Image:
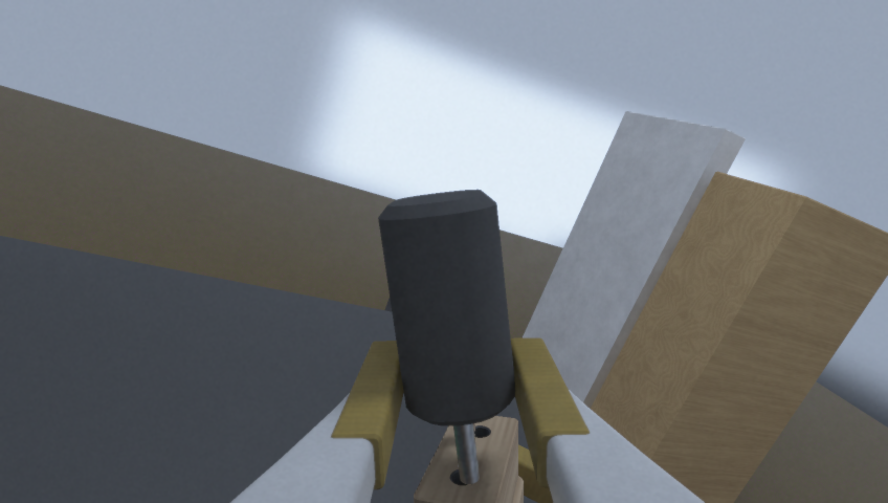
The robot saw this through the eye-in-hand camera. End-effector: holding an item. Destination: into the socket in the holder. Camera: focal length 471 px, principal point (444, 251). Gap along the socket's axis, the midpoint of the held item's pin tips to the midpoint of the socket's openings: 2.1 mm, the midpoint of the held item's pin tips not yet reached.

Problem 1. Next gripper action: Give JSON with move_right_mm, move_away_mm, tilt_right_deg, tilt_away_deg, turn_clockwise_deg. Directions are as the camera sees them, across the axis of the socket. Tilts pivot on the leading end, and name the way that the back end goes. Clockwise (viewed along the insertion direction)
{"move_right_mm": 0.8, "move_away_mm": 3.5, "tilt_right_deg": 5, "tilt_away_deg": 0, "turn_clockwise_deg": 15}

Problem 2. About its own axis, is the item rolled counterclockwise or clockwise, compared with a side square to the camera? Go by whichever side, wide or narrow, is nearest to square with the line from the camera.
clockwise
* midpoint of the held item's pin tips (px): (468, 453)
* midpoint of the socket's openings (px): (472, 452)
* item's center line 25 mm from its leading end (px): (456, 355)
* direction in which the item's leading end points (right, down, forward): [0.12, 0.98, 0.18]
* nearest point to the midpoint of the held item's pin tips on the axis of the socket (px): (471, 444)
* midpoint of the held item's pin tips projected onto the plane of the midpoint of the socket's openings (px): (468, 461)
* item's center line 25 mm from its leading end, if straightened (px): (466, 355)
